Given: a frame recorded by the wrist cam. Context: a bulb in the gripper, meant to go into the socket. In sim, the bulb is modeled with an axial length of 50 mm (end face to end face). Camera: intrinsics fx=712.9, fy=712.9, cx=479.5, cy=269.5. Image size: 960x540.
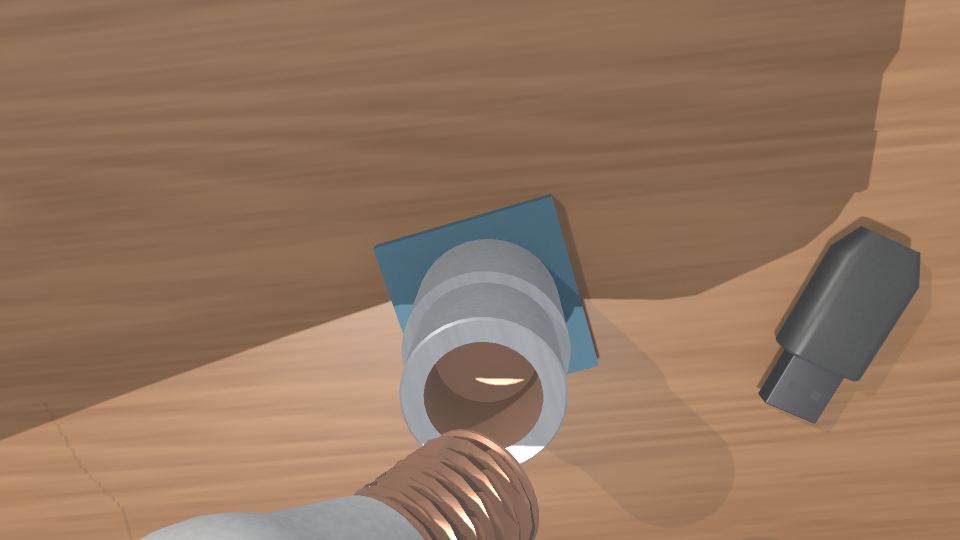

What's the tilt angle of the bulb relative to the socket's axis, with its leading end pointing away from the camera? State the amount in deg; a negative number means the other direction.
-3

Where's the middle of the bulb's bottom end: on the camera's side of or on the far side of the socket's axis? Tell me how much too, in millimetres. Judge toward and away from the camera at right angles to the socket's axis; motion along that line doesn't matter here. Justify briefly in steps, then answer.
Leading end at (481, 492), socket at (483, 397)
Gap along the axis ≈ 24.6 mm
Pushed straight in, it lands at (485, 399)
Its miss has a component of 1.9 px away from the camera
Scale that way ≈ 6.07 px/mm
Offset = 1.9 / 6.07 = 0.3 mm
So: far side, 0.3 mm

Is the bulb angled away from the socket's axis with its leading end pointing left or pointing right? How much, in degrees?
right, 33°

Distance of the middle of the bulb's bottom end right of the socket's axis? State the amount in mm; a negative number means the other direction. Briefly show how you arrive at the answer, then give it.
Leading end at (481, 492), socket at (483, 397)
Gap along the axis ≈ 24.6 mm
Pushed straight in, it lands at (485, 399)
Its miss has a component of 2.3 px right
Scale that way ≈ 6.63 px/mm
Offset = 2.3 / 6.63 = 0.3 mm
So: 0.3
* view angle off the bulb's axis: 47°
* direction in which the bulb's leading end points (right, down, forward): [0.57, -0.24, 0.79]
